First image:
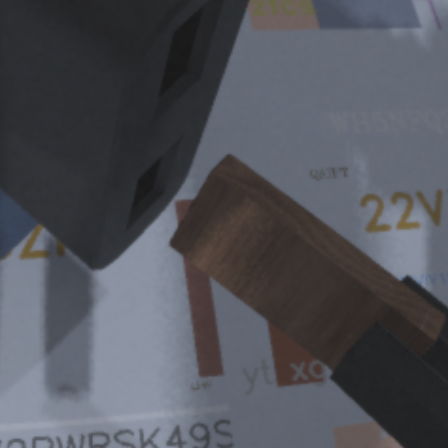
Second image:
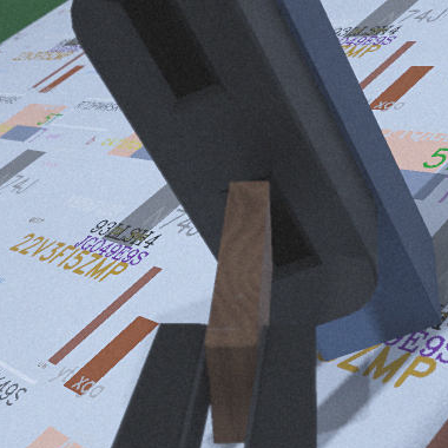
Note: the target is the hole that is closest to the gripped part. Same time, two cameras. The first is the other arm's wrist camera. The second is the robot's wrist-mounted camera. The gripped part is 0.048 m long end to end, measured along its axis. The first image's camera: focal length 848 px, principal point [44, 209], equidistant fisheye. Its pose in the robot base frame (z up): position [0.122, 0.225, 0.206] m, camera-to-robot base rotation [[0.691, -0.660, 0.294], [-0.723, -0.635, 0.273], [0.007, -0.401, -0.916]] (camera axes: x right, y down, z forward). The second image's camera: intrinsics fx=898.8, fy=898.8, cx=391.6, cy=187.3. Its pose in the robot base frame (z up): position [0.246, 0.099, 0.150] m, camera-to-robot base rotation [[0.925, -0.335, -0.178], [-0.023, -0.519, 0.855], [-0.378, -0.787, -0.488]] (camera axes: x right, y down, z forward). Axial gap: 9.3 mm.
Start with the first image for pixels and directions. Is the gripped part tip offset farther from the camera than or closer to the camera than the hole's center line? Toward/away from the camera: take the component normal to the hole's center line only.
closer
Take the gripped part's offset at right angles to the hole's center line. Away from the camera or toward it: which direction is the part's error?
Toward the camera.
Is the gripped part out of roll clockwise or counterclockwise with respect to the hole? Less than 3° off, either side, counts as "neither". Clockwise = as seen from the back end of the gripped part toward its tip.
clockwise
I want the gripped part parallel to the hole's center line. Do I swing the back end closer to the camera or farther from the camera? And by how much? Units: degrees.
closer, 1°
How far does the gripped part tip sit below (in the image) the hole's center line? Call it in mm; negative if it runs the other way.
-3.5
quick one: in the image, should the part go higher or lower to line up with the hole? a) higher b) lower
b
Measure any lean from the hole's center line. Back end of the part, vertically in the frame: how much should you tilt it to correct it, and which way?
3°, down
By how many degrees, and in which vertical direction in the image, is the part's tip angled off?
3° down
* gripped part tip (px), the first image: [197, 199]
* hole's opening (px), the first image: [152, 186]
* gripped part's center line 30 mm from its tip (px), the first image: [330, 299]
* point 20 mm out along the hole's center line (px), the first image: [232, 253]
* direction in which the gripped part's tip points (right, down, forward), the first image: [-0.76, -0.59, 0.26]
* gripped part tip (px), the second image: [251, 225]
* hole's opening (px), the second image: [272, 229]
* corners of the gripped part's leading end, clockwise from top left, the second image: [230, 180], [269, 180], [272, 266], [235, 267]
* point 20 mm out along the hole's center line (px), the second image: [262, 287]
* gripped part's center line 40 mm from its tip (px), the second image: [237, 359]
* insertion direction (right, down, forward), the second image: [-0.02, -0.52, 0.85]
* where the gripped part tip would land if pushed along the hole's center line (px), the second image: [256, 200]
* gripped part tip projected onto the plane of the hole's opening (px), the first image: [158, 167]
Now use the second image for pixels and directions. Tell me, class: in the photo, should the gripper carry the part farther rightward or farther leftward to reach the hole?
It should carry it farther rightward.
